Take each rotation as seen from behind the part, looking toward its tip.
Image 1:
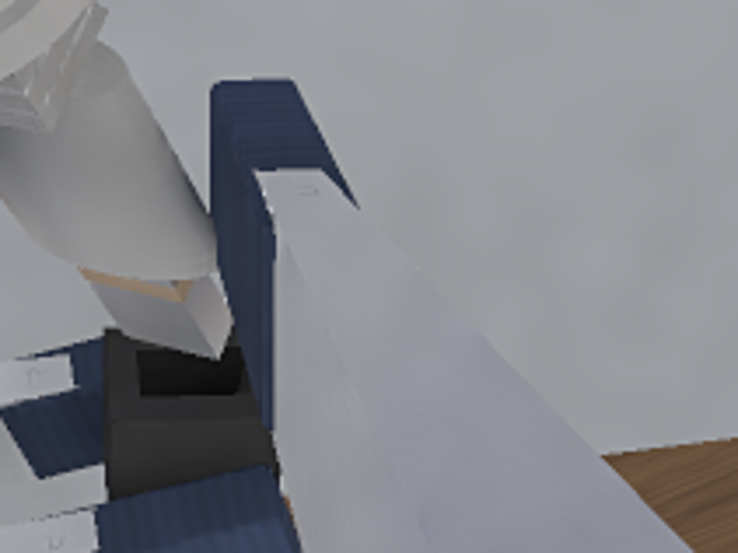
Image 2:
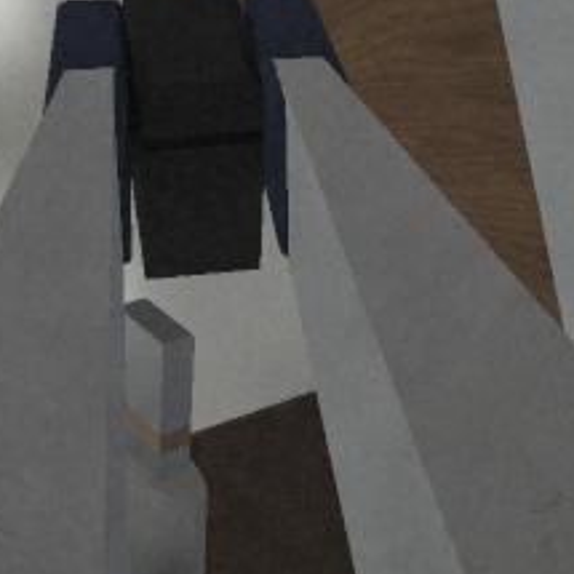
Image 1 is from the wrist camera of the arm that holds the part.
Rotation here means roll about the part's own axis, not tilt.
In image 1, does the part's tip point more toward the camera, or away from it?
Away
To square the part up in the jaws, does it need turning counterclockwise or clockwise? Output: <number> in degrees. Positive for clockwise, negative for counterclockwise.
-27
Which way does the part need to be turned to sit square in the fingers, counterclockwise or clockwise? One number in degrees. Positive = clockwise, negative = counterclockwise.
-27
